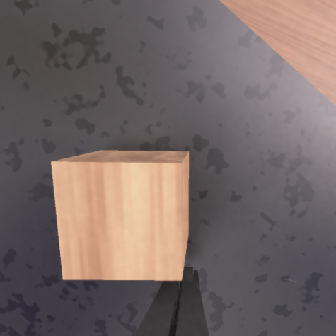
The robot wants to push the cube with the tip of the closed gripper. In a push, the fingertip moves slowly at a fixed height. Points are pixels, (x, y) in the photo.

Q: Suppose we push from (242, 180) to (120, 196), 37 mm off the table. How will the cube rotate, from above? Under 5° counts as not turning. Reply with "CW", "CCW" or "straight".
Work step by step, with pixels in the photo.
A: In the photo, it goes mostly left.
The center of mass is at (135, 205). Projected to the push's height, it's at (126, 215).
The push's line passes above the center of mass.
Pushing left, above the center of mass, turns it counterclockwise.
Answer: CCW
